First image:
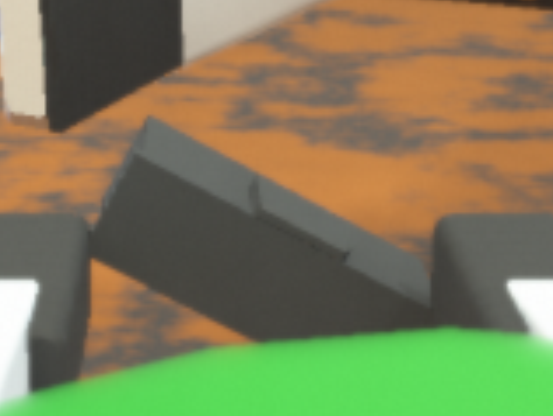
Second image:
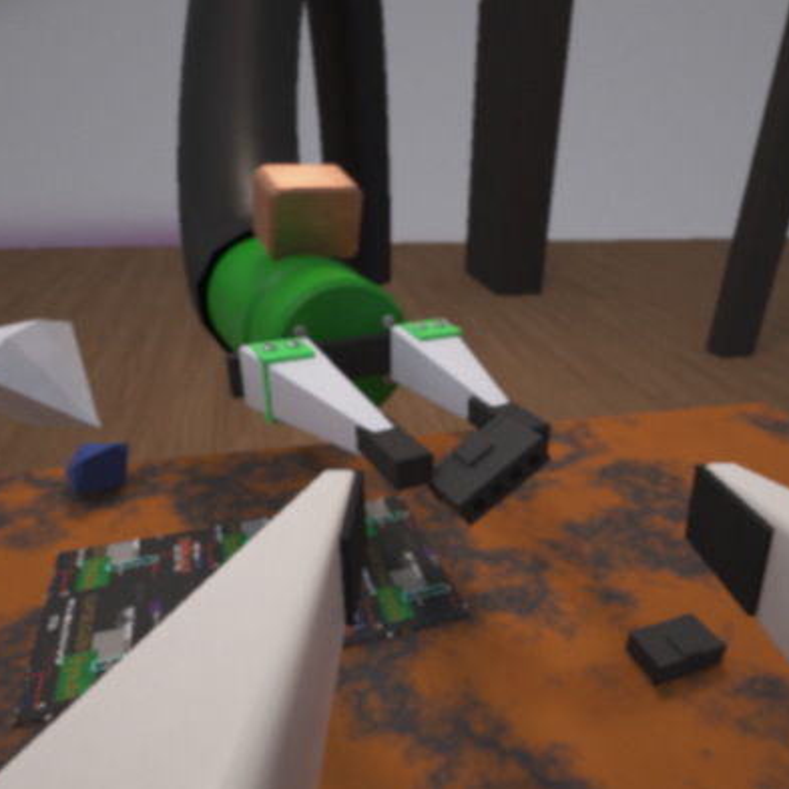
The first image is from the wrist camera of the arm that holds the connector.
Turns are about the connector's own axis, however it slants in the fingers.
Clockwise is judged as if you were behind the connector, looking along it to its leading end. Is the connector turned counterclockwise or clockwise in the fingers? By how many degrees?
28.6° clockwise

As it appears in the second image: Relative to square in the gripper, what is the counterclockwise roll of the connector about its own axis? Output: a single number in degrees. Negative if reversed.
+28.6

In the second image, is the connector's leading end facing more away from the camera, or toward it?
Toward

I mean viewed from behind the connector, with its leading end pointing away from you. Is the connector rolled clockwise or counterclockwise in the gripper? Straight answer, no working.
Clockwise

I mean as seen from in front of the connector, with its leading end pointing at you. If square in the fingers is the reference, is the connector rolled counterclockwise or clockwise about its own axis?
Counterclockwise

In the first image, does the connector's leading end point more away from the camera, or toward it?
Away
